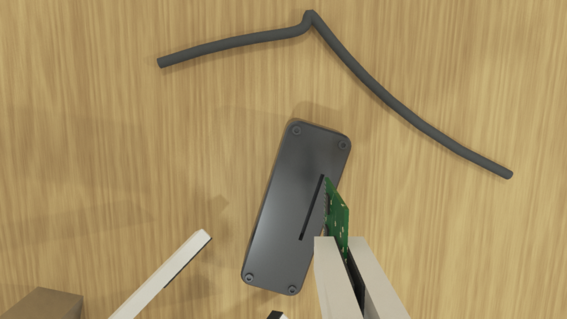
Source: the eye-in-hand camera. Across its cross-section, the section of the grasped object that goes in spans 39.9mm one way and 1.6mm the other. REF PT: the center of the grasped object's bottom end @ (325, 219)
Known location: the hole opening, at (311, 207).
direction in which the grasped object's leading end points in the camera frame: [-0.03, -0.20, 0.98]
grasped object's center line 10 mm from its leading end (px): (328, 227)
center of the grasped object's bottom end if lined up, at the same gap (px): (317, 231)
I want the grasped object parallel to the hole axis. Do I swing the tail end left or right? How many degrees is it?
1° left
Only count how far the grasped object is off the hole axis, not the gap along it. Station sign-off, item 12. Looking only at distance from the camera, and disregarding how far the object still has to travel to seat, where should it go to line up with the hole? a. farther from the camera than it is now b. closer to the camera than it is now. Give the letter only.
a
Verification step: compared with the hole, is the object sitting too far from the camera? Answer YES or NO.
NO
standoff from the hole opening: 35 mm
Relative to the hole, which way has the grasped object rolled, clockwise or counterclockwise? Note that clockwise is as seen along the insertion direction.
counterclockwise
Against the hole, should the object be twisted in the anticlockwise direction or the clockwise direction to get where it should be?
clockwise
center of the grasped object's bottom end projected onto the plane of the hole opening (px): (317, 197)
